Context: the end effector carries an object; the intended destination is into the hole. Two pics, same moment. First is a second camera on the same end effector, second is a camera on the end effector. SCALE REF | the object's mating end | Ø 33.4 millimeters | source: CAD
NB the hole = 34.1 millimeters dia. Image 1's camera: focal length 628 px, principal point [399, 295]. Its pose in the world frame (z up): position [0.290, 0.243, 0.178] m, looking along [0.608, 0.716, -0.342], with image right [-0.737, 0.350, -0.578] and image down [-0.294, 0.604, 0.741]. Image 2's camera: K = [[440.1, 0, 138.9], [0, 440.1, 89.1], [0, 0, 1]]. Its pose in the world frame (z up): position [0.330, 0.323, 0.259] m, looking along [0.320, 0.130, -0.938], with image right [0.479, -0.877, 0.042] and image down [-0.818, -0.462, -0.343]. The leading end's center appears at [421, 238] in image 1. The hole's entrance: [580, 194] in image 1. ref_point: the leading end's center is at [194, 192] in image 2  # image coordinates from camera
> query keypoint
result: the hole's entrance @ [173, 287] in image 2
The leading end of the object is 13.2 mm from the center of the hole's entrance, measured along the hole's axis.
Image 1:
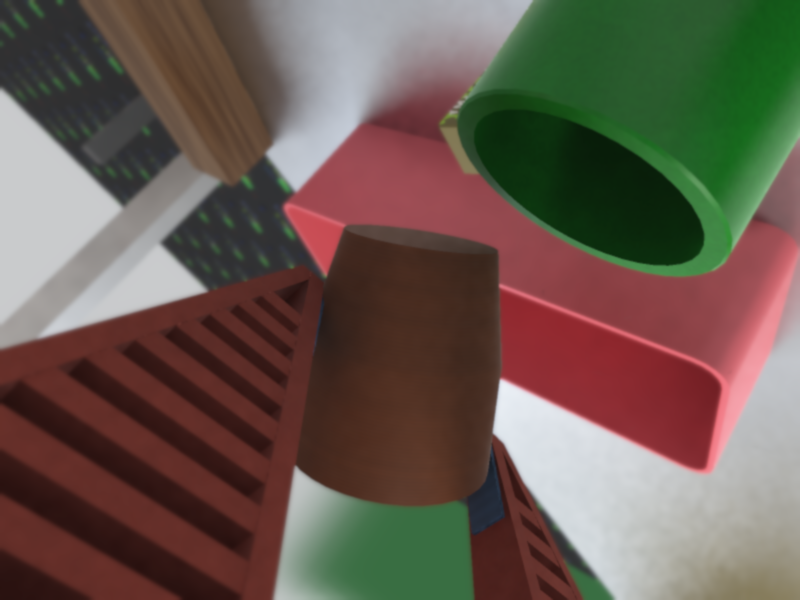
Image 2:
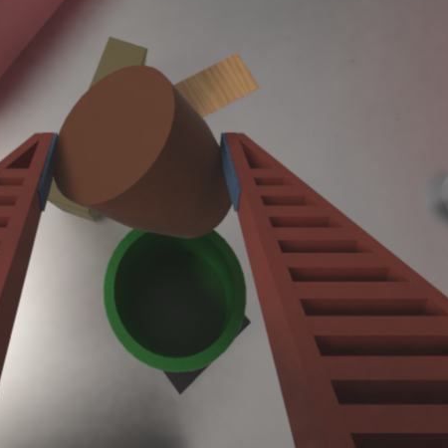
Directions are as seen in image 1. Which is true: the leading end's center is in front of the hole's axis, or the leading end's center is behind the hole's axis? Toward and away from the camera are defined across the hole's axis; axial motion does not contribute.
behind
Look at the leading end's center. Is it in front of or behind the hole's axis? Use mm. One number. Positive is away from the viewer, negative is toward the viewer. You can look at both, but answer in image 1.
+17.6
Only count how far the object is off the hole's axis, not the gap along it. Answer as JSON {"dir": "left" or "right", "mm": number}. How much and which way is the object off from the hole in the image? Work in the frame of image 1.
{"dir": "left", "mm": 16.2}
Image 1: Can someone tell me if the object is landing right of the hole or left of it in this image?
It's landing left of it.
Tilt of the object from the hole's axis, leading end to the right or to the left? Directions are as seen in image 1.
left
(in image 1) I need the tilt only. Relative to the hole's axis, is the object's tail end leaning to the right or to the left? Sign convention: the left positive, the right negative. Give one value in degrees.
-23
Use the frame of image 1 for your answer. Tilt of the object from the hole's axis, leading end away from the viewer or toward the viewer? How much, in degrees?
toward, 22°
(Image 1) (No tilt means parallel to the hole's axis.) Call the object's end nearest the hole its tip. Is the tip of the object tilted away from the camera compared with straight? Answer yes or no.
no
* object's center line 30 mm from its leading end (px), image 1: [394, 409]
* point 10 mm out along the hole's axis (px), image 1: [541, 254]
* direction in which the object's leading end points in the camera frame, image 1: [0.15, -0.97, -0.21]
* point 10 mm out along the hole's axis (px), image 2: [171, 282]
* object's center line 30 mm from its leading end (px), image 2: [129, 144]
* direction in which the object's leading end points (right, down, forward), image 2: [0.59, 0.53, 0.61]
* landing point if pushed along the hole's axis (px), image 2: [194, 205]
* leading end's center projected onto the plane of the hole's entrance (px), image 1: [464, 173]
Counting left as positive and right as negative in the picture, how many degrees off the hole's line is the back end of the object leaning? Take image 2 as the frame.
30°
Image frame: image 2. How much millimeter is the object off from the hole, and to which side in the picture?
7.2 mm to the right
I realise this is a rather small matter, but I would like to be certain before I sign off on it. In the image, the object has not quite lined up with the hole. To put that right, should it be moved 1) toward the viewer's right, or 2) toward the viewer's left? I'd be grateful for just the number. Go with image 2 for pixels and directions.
2
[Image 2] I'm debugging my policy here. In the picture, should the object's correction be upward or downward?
Downward
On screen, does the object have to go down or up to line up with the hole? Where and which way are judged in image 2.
Down
